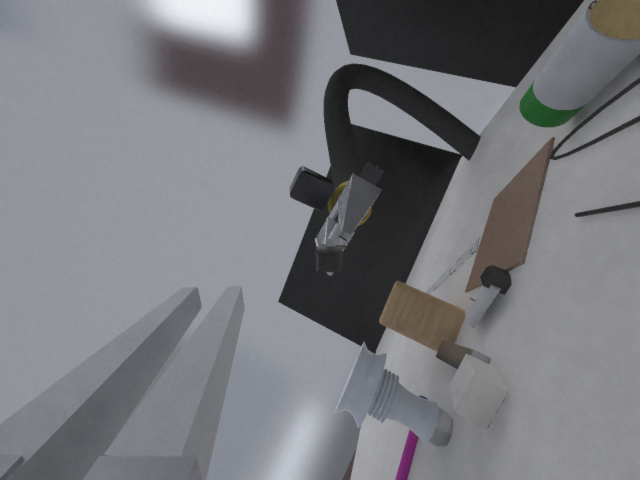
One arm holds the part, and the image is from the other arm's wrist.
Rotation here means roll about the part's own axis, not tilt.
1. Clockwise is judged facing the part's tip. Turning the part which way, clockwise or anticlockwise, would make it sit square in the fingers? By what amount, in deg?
30° clockwise
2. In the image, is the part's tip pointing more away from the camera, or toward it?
Toward
